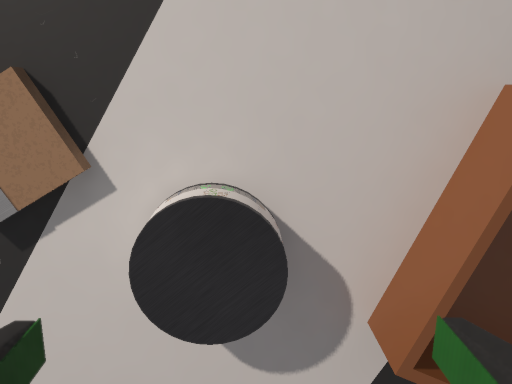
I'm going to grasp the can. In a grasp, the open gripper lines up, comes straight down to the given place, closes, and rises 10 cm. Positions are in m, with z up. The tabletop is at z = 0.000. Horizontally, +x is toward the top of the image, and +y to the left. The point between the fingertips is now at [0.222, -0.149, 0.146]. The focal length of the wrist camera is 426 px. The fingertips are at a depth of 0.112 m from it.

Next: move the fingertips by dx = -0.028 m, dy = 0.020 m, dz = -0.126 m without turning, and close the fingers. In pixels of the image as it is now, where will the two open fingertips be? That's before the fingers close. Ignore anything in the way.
[114, 256] and [297, 255]

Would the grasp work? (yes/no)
yes

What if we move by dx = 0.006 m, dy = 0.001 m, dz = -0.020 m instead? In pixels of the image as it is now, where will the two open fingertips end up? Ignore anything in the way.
[68, 283] and [404, 282]

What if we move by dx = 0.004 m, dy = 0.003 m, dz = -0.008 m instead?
[43, 310] and [413, 308]

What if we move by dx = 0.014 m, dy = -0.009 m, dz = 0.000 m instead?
[72, 291] and [472, 289]
